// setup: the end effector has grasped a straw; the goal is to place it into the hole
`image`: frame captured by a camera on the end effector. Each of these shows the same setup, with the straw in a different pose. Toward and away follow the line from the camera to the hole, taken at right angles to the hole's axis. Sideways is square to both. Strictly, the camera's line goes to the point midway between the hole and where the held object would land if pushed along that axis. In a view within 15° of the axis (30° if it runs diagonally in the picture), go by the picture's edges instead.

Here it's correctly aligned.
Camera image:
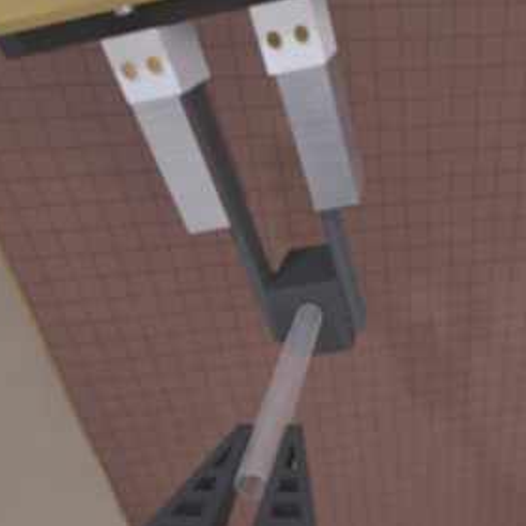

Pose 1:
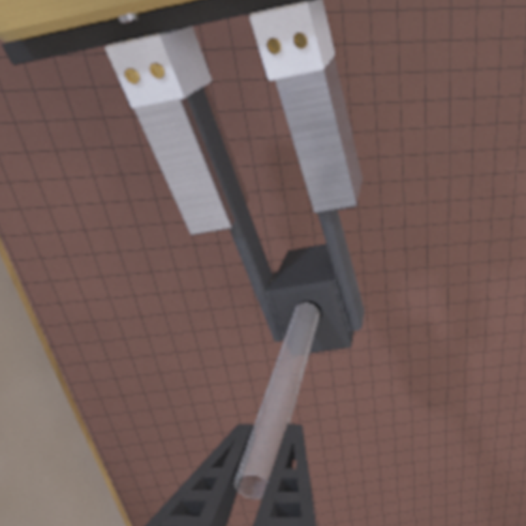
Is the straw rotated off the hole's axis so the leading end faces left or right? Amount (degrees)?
1° left

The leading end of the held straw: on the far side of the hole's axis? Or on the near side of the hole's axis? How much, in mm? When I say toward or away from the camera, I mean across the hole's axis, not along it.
2 mm to the near side
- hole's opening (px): (309, 312)

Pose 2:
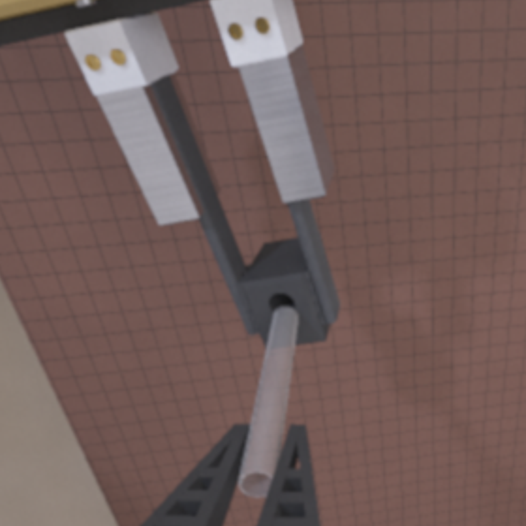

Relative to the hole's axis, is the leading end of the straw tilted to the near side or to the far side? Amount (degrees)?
4° to the far side

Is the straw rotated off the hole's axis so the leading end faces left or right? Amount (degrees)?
6° left

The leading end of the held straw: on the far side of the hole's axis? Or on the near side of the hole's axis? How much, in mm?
2 mm to the far side
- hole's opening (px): (282, 304)

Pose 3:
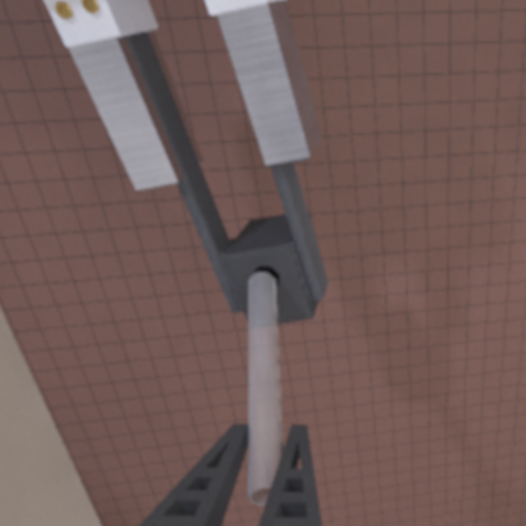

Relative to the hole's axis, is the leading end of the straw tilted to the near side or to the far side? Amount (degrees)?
5° to the near side

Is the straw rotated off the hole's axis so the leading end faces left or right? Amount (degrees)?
18° left

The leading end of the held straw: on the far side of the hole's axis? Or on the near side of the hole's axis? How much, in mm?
0 mm
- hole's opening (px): (266, 278)

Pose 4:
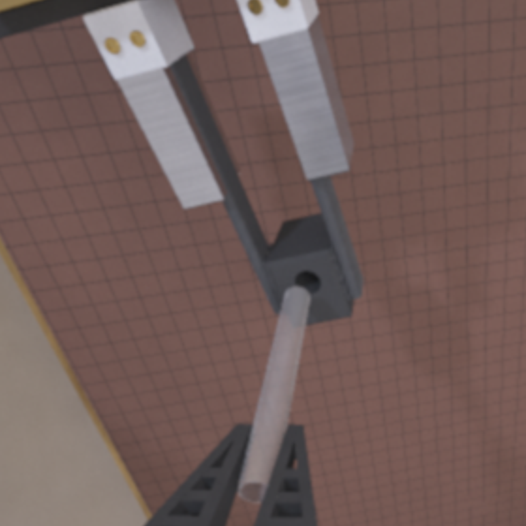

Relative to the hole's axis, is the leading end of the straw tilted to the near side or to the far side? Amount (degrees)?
3° to the near side

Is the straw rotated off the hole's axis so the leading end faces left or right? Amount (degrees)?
3° left

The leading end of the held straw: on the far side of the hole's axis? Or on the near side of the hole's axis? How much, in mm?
1 mm to the far side
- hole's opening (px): (307, 282)

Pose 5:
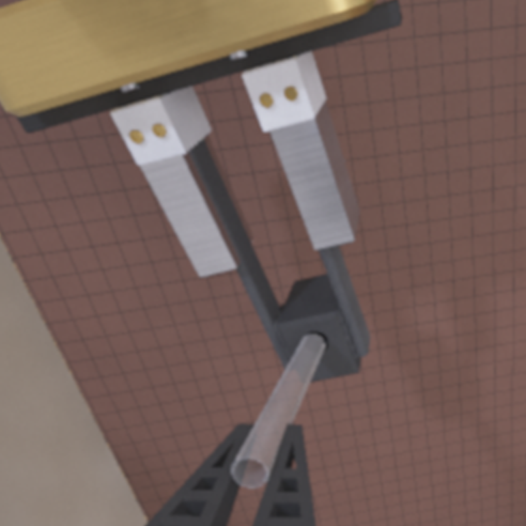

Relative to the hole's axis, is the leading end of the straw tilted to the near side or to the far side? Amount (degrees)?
11° to the far side

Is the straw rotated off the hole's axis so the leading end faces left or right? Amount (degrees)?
4° right

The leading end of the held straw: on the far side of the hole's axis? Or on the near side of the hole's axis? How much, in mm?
2 mm to the near side
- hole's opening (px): (316, 342)

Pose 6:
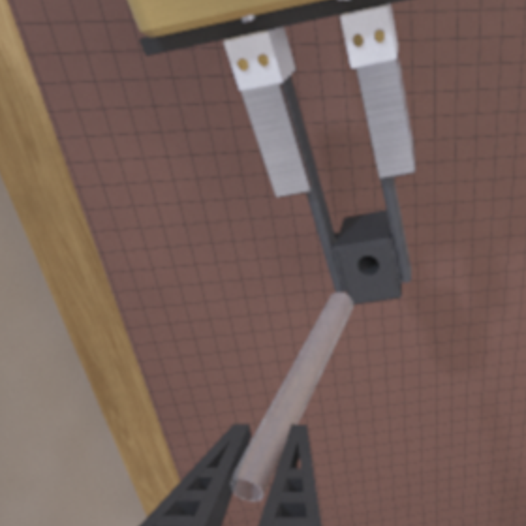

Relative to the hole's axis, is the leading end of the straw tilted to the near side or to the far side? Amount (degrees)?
7° to the near side

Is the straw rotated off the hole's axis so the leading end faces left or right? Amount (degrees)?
8° right

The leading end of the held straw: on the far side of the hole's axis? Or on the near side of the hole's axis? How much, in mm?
7 mm to the near side
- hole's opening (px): (368, 265)

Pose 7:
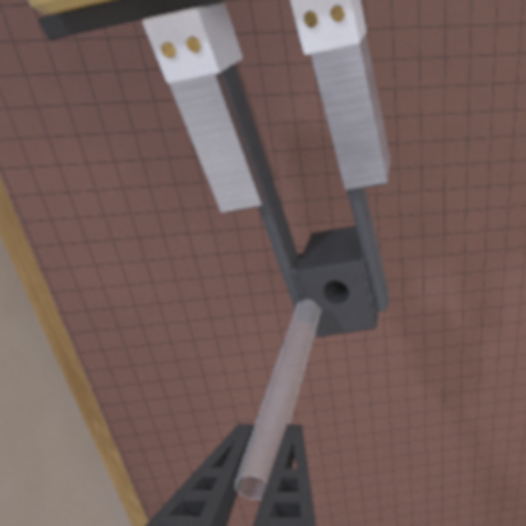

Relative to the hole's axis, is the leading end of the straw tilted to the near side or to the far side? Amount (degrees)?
1° to the near side

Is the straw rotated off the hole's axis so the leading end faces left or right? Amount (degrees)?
1° left

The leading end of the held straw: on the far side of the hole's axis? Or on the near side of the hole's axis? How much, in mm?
6 mm to the far side
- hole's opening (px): (336, 292)
